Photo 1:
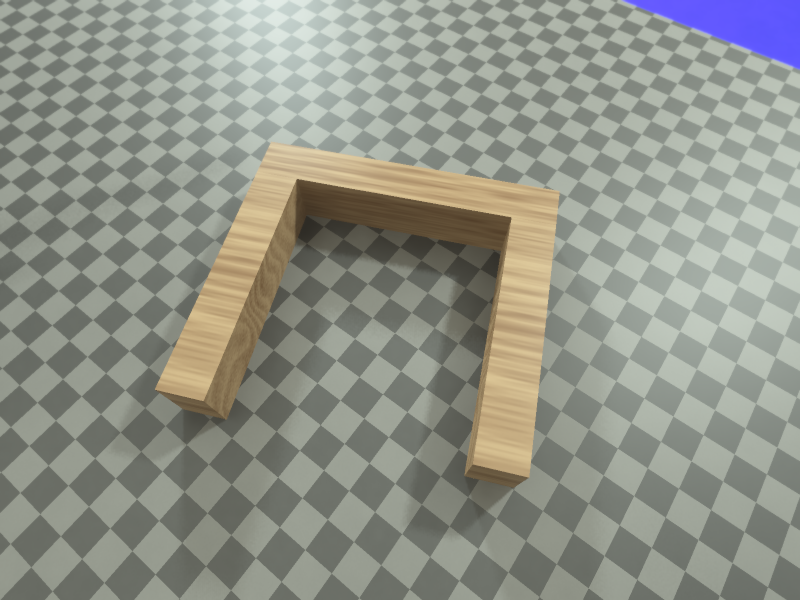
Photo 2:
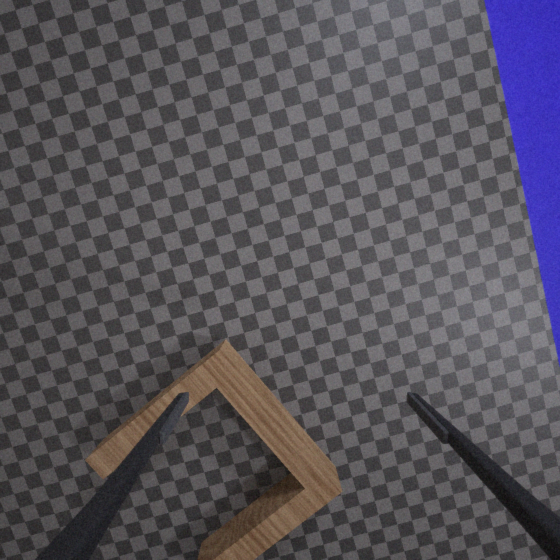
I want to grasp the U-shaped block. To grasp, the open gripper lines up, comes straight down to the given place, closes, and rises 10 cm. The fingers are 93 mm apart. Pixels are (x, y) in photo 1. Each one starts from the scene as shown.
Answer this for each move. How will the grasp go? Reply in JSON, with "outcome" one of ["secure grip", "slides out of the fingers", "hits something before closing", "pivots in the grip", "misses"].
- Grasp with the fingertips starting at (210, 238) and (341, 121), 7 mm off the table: {"outcome": "slides out of the fingers"}
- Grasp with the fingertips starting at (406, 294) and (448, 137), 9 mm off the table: {"outcome": "secure grip"}
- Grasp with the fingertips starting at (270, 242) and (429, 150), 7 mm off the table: {"outcome": "hits something before closing"}
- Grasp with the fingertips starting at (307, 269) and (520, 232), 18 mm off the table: {"outcome": "hits something before closing"}
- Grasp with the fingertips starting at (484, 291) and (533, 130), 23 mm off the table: {"outcome": "secure grip"}
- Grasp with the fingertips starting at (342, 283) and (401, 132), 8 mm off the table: {"outcome": "secure grip"}
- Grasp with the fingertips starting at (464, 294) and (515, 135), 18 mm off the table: {"outcome": "secure grip"}
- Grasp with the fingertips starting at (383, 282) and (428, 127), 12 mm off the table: {"outcome": "secure grip"}
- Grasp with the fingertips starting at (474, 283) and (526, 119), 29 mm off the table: {"outcome": "misses"}
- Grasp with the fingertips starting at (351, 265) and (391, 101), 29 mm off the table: {"outcome": "misses"}
